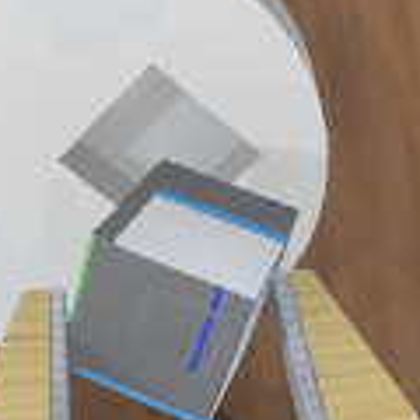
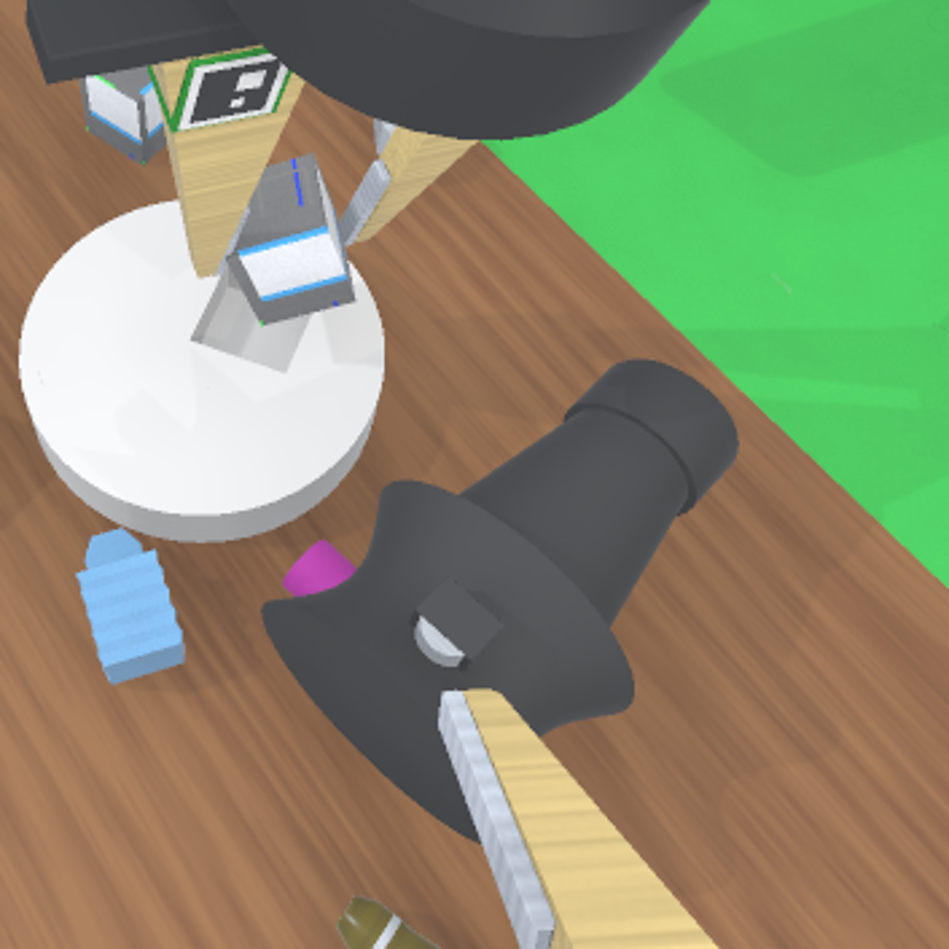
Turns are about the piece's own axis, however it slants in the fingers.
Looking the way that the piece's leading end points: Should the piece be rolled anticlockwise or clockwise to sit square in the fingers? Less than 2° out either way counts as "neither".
anticlockwise

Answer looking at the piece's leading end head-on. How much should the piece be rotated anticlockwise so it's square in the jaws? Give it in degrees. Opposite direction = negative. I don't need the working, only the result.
-17

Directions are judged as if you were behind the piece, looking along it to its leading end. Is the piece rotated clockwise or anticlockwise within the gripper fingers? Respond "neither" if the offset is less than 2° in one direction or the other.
clockwise
